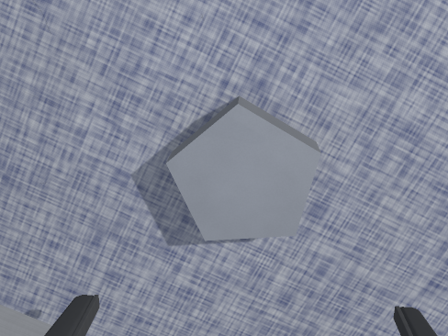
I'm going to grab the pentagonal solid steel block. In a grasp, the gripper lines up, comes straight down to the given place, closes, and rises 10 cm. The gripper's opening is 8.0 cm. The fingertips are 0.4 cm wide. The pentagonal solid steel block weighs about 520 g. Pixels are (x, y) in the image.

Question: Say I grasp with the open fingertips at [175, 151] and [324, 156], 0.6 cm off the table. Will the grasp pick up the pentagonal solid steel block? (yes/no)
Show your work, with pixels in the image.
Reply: Way in: a finger hits the pentagonal solid steel block at [169, 159].
Answer: no
